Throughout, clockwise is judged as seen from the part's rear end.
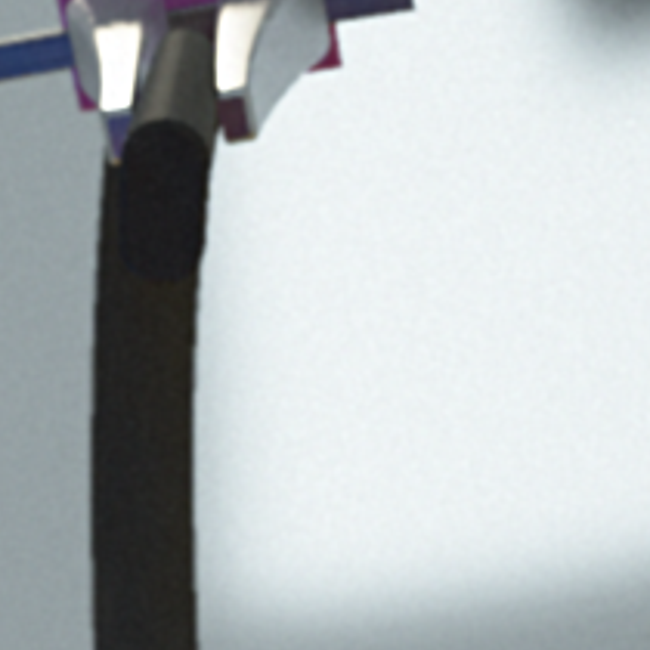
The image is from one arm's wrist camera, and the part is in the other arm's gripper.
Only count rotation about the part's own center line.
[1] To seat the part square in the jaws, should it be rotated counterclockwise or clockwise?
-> Clockwise
